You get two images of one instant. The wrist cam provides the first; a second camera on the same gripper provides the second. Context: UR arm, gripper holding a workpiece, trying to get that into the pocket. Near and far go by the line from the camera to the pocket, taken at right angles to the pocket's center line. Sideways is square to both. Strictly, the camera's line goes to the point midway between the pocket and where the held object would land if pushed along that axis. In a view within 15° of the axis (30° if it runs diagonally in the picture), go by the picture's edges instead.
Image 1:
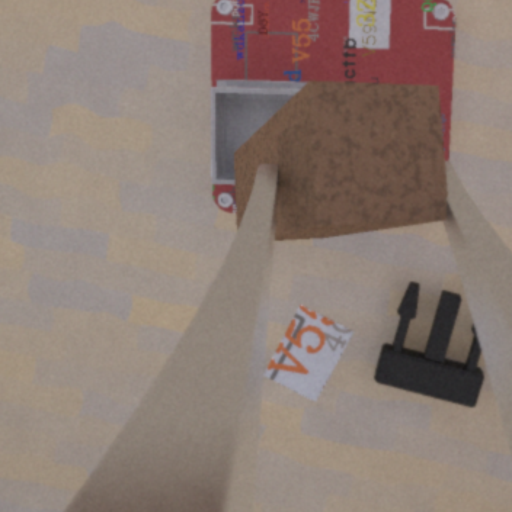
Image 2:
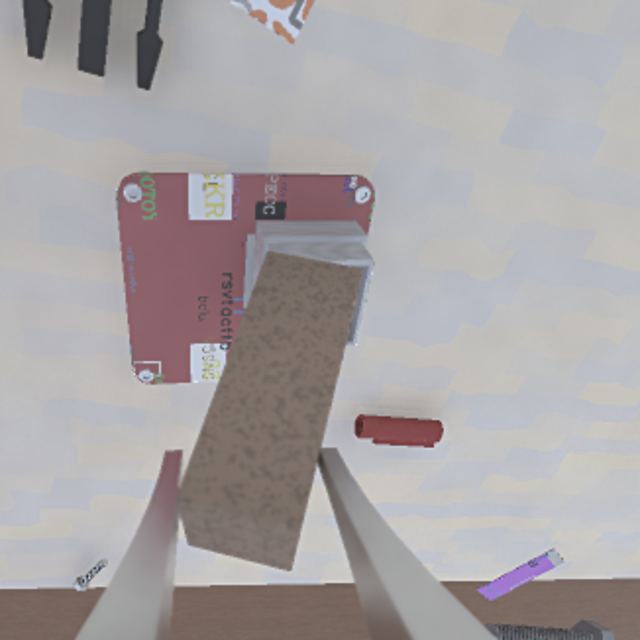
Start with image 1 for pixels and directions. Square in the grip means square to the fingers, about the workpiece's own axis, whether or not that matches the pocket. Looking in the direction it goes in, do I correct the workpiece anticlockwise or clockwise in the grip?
clockwise
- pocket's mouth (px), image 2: (320, 306)
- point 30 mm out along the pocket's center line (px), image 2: (345, 356)
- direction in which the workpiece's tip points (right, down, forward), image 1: [-0.35, 0.15, 0.92]
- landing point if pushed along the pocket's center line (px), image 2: (295, 264)
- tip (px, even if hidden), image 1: (279, 196)
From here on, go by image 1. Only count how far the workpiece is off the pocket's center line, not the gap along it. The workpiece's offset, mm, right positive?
10.0 mm
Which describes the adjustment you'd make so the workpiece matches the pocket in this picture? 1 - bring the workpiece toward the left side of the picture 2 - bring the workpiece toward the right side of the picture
1
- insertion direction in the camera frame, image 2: [-0.17, -0.67, 0.72]
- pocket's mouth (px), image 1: (258, 137)
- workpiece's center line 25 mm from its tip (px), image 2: (291, 359)
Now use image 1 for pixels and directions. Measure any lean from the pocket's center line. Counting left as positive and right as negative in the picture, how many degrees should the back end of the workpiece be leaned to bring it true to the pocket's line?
24°
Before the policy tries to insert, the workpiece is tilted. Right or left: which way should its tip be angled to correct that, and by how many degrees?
Right, 24 degrees
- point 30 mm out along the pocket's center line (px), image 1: (236, 149)
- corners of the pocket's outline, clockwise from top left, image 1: (215, 92), (303, 95), (301, 182), (215, 179)
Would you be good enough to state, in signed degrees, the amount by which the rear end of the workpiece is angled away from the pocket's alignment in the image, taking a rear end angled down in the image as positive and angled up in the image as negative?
-17°
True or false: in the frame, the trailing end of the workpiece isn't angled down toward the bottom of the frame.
True
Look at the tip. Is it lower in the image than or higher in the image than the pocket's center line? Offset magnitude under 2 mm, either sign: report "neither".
lower
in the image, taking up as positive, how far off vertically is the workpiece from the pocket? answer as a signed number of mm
-15.4 mm
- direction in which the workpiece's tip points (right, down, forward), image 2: [0.26, -0.83, 0.49]
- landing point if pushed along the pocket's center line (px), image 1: (289, 184)
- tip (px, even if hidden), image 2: (310, 294)
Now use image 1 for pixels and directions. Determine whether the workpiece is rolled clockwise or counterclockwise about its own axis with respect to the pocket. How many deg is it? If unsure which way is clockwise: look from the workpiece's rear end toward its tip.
3° counterclockwise
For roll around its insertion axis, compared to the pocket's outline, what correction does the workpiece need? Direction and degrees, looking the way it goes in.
Clockwise 3°
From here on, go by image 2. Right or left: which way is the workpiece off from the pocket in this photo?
It's off to the left.
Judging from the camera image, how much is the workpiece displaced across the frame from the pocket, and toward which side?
0.9 mm toward the left
